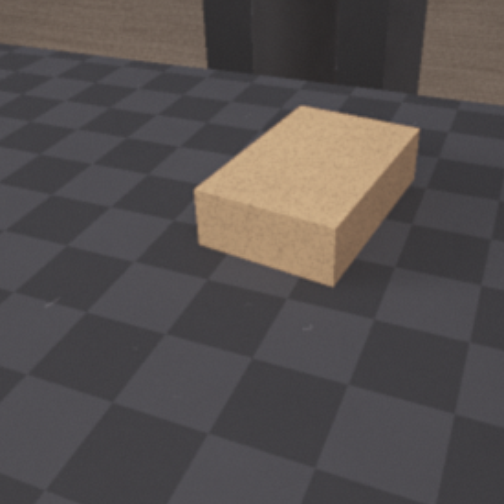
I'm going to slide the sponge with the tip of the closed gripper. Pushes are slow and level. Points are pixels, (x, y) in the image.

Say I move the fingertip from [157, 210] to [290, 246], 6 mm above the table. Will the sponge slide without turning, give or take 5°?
No

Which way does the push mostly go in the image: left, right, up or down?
right
